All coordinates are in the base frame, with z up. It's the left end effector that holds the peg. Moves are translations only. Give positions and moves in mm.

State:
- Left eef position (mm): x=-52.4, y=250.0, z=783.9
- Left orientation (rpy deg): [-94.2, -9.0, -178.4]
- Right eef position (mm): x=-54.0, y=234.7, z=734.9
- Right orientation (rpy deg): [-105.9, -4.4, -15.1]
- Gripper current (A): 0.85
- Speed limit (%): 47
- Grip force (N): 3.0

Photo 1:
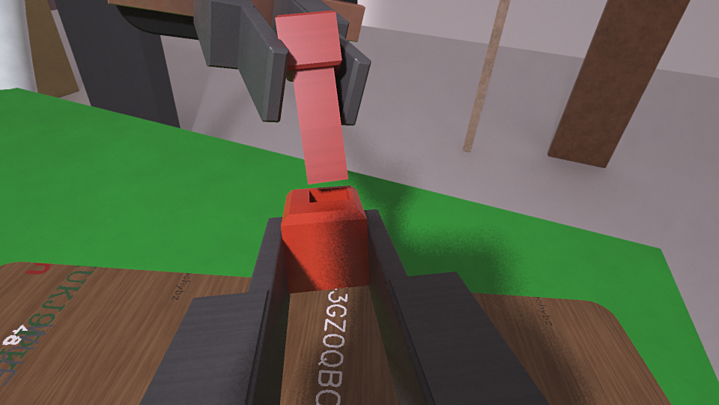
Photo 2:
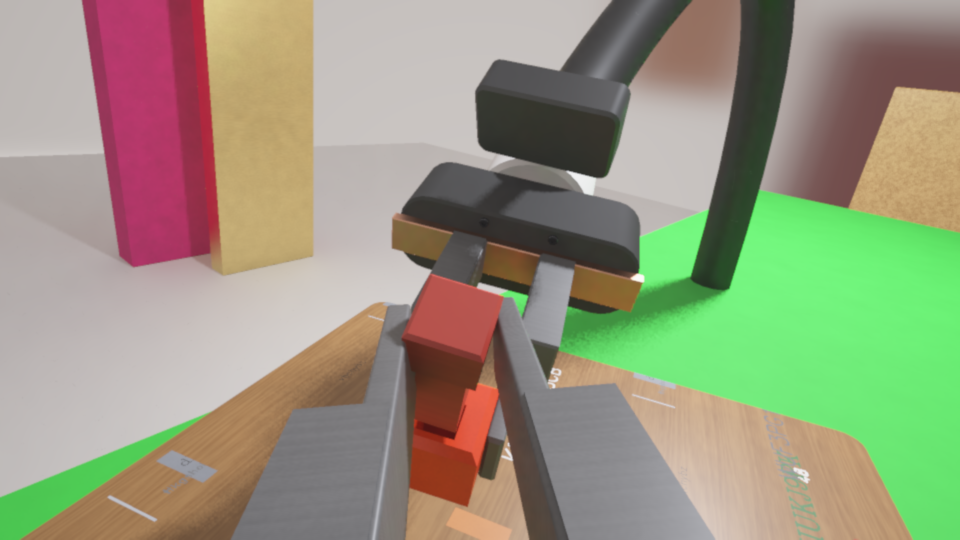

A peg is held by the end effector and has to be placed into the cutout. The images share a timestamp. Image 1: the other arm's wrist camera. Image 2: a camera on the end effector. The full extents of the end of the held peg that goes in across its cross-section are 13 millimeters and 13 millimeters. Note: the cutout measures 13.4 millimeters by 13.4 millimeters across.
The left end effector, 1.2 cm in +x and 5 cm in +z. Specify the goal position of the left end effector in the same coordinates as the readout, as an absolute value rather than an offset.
x=-40.4, y=250.0, z=833.9
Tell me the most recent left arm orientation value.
[-94.2, -9.0, -178.4]
